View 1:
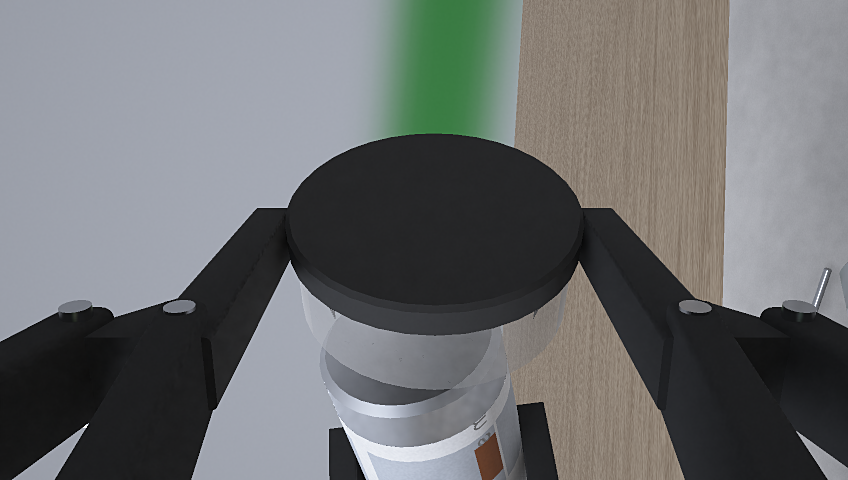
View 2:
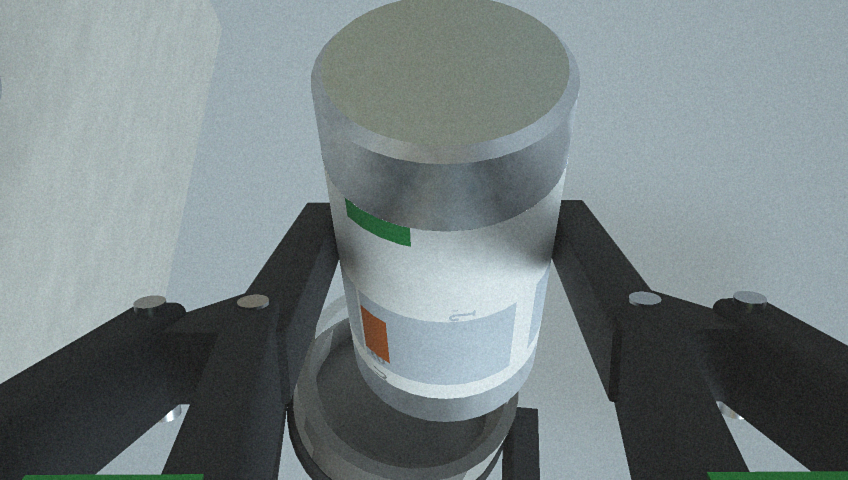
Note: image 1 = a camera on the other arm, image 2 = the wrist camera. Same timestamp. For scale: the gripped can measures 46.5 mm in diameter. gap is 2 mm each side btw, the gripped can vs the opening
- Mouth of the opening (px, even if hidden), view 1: (434, 288)
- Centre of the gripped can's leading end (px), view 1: (407, 336)
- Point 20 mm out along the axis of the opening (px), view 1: (433, 347)
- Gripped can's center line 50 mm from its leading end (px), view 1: (444, 453)
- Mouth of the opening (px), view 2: (409, 372)
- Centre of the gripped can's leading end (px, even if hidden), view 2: (445, 343)
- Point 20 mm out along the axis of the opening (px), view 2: (422, 332)
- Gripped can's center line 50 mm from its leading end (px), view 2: (444, 211)
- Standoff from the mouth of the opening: 16.1 mm
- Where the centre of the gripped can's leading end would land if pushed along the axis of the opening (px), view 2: (433, 374)
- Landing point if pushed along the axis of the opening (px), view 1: (406, 288)
